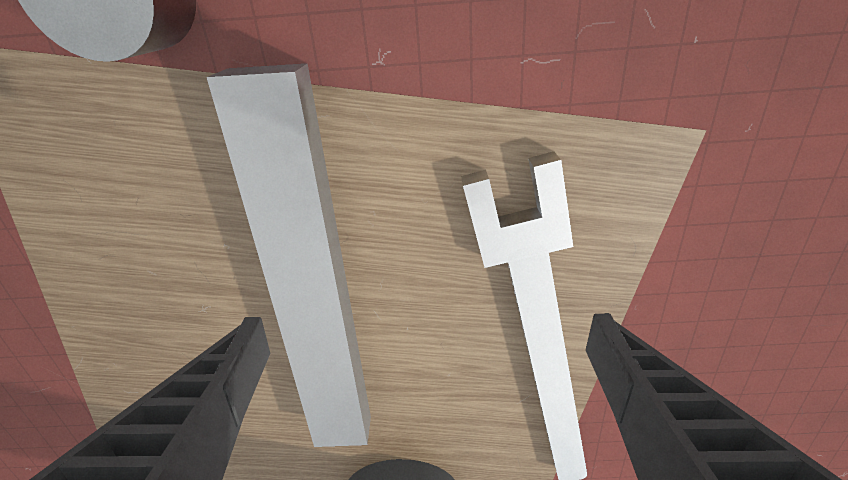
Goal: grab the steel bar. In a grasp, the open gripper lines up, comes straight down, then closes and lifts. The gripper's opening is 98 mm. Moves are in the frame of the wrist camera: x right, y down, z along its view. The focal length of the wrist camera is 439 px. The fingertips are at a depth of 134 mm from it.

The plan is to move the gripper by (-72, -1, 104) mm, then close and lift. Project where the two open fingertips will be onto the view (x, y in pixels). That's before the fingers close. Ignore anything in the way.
(201, 292) and (382, 290)

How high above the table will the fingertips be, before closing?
6 mm

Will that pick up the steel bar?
Yes.

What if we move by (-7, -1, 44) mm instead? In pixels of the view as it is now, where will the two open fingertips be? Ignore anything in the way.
(288, 308) and (530, 306)

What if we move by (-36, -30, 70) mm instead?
(242, 237) and (453, 235)
